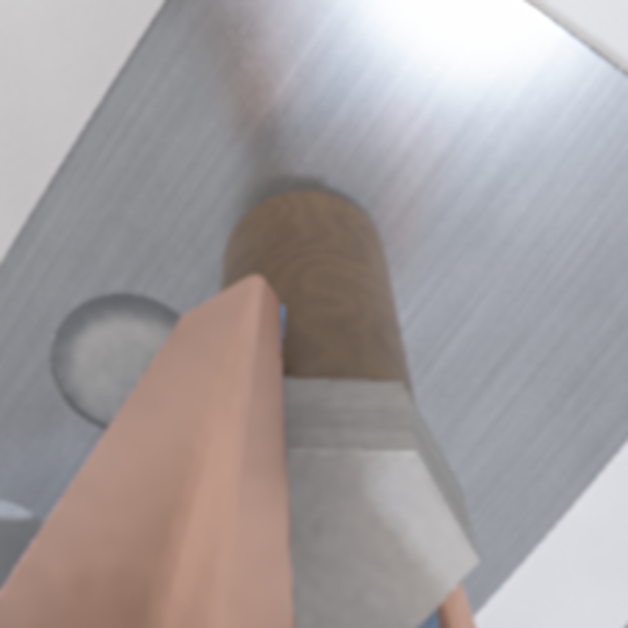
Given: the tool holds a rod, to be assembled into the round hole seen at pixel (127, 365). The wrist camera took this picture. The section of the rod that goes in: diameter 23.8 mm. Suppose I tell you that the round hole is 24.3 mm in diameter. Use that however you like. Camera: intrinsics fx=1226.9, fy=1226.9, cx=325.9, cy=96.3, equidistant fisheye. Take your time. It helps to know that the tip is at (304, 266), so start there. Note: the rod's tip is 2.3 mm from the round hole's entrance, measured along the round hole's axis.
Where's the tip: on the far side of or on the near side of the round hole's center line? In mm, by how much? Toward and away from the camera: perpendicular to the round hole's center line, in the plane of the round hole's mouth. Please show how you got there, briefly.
Tip at (304, 266), round hole at (127, 365)
Gap along the axis ≈ 2.3 mm
Pushed straight in, it lands at (304, 260)
Its miss has a component of 140.9 px to the near side
Scale that way ≈ 6.09 px/mm
Offset = 140.9 / 6.09 = 23.1 mm
=> Near side, 23.1 mm

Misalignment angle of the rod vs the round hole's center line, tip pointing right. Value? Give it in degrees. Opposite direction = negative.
-3

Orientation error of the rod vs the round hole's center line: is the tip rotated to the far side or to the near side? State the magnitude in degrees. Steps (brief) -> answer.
Tip at (304, 266)
50 mm back along its center line: (316, 467)
If it were straight, that would be at (296, 435)
The difference has a component of 28.2 px to the far side
At about 8.01 px/mm, that's 28.2 / 8.01 = 3.5 mm
Its back end leans asin(3.5 / 50) = 4° that way, so its tip points to the near side
=> Near side, 4°

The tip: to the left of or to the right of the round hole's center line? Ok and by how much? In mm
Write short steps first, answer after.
Tip at (304, 266), round hole at (127, 365)
Gap along the axis ≈ 2.3 mm
Pushed straight in, it lands at (304, 260)
Its miss has a component of 151.1 px right
Scale that way ≈ 6.71 px/mm
Offset = 151.1 / 6.71 = 22.5 mm
=> Right, 22.5 mm

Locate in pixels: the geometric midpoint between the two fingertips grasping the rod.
(316, 426)

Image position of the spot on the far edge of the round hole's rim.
(115, 432)

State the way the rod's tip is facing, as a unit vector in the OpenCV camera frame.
[-0.04, -0.31, 0.95]

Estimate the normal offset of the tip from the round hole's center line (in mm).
32.3 mm
